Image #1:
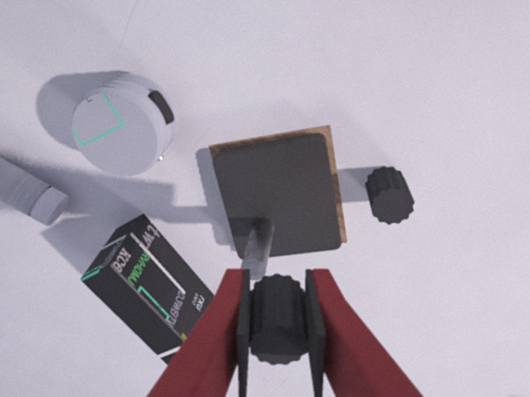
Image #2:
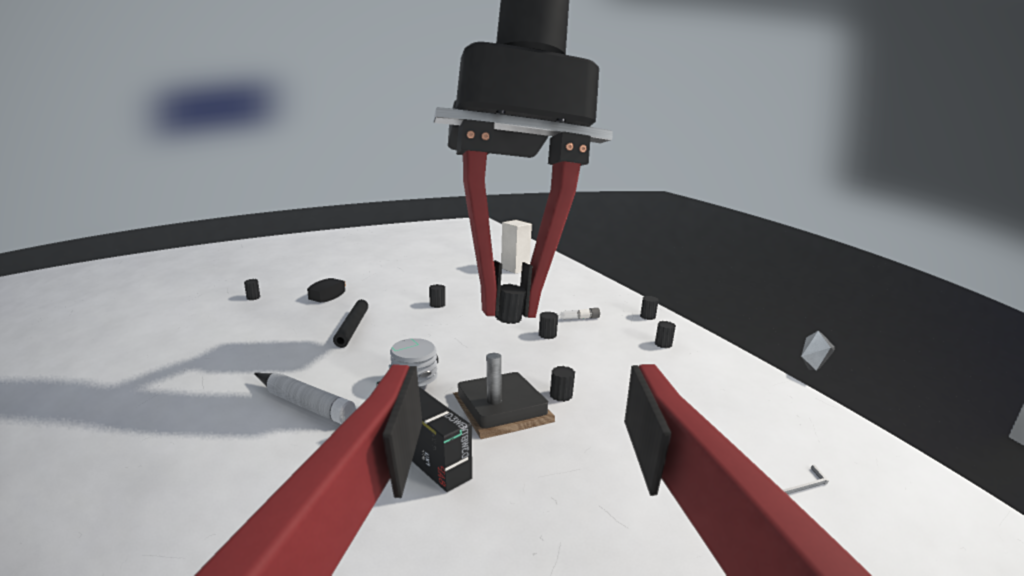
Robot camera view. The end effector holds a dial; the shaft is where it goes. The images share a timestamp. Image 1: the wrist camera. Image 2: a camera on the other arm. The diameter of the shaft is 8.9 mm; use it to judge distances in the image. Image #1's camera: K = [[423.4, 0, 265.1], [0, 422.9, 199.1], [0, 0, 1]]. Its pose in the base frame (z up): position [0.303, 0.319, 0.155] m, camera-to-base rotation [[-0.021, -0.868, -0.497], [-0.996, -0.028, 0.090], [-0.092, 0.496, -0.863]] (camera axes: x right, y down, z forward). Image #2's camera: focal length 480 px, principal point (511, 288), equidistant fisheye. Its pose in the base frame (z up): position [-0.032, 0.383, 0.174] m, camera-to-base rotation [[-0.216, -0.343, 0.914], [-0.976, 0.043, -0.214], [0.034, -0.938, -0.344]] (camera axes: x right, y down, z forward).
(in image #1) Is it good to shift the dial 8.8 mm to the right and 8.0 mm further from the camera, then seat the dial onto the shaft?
No. That move goes the wrong way. Swing the dial's back end 7° to the left and 6° nearer to the camera, pivoting on its leading end. Shift the dial 8.8 mm to the left and 8.0 mm further from the camera. Then guide it straight on.
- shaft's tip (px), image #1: (253, 269)
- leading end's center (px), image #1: (277, 293)
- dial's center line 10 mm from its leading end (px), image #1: (278, 319)
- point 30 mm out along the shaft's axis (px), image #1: (238, 331)
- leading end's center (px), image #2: (508, 318)
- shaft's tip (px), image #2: (493, 355)
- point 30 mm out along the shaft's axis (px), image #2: (493, 306)
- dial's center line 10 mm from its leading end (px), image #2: (510, 302)
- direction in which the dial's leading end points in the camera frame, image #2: [-0.13, 0.92, 0.37]
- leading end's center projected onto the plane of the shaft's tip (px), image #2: (508, 350)
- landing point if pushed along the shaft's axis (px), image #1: (282, 255)
